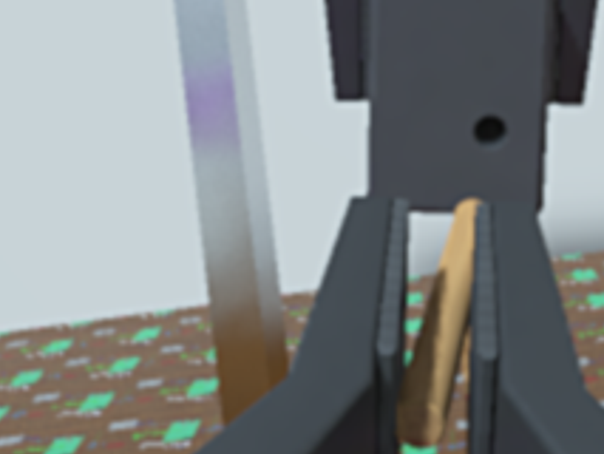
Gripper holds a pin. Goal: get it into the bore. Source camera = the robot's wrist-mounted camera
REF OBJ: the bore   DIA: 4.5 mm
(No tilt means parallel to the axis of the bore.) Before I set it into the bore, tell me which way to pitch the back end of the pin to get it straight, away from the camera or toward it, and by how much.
Toward the camera by 2.1°
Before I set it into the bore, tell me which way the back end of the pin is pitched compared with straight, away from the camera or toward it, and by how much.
Away from the camera by 2.1°
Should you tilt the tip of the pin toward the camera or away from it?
away
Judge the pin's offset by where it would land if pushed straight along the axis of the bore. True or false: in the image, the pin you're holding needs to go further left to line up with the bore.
False
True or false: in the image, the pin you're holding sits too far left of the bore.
True
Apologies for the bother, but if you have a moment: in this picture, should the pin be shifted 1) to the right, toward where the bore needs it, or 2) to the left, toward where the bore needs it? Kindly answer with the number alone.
1
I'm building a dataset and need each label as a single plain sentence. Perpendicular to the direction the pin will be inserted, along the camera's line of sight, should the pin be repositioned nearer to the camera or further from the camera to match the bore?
It should be repositioned nearer to the camera.
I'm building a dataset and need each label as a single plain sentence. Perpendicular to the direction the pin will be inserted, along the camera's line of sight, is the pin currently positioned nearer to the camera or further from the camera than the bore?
It is positioned further from the camera.
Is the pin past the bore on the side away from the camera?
Yes
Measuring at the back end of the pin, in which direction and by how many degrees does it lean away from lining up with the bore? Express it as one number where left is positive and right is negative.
+7.7°
